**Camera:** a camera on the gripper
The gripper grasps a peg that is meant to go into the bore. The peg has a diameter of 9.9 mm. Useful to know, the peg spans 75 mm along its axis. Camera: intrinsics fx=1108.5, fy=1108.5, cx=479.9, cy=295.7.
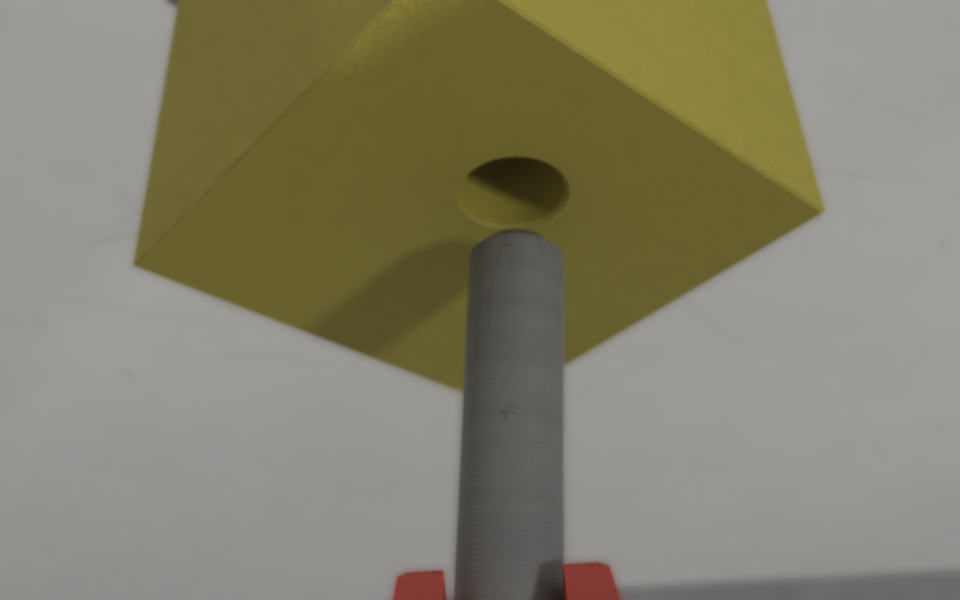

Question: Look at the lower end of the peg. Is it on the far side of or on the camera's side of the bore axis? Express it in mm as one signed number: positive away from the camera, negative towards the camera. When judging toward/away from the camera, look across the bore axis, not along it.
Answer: 3.3
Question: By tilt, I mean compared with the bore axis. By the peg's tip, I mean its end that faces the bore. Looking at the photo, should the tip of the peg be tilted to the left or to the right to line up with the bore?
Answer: To the left.
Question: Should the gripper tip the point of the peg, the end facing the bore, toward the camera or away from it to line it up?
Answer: Away from it
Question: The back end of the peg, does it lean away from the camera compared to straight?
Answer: Yes
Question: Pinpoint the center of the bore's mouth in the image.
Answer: (513, 194)
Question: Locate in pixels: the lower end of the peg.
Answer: (516, 244)
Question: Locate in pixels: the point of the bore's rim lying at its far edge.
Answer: (515, 227)
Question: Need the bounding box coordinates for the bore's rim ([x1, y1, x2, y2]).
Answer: [460, 159, 565, 227]
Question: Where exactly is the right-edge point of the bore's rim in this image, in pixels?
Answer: (565, 190)
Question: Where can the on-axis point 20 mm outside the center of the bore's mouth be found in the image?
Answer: (524, 355)
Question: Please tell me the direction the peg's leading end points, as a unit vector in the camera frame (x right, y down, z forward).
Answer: [0.04, -0.87, 0.50]
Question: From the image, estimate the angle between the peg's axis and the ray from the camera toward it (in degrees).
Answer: 57
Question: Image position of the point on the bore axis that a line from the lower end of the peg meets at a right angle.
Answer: (515, 225)
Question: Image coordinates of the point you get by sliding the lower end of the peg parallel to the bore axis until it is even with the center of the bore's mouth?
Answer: (514, 213)
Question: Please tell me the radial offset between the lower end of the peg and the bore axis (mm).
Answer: 3.3
